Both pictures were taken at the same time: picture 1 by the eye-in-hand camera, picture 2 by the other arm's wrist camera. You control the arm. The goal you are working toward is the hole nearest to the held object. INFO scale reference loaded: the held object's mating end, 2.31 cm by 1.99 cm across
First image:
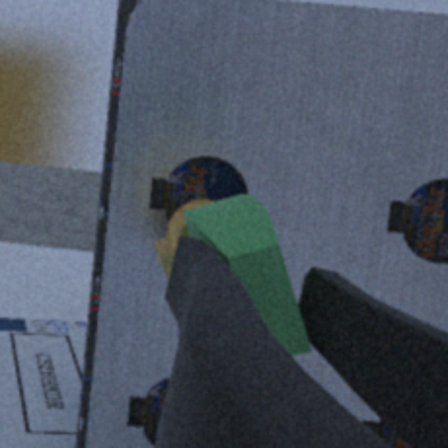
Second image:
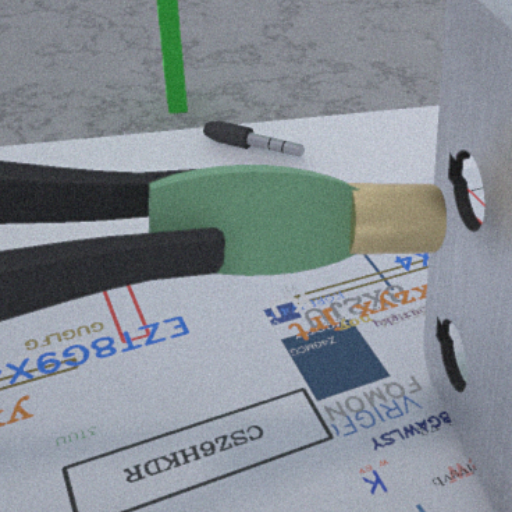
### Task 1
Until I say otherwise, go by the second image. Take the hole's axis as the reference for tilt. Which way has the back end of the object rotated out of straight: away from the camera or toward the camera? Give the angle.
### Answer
Toward the camera, 2°

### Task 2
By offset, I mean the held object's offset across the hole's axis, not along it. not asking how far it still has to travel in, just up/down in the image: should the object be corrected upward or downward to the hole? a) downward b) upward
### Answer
b

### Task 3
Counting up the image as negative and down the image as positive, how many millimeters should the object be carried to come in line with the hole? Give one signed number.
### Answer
-6 mm

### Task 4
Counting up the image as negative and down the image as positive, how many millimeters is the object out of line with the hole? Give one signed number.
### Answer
+6 mm

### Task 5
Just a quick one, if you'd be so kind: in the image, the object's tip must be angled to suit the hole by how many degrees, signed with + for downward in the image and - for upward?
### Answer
-8°

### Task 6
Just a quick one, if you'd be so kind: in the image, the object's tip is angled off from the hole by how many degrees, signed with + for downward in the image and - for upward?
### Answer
+8°

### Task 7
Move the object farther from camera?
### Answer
No

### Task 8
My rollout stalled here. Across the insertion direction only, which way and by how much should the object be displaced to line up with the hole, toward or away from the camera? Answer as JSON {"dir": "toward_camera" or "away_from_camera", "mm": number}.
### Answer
{"dir": "toward_camera", "mm": 6}

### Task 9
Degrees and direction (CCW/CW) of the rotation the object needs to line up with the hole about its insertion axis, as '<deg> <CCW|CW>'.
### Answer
21 CW

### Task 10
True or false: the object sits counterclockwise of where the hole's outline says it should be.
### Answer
True.

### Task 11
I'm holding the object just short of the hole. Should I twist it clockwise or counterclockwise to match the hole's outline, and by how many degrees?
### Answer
Clockwise, 21 degrees.
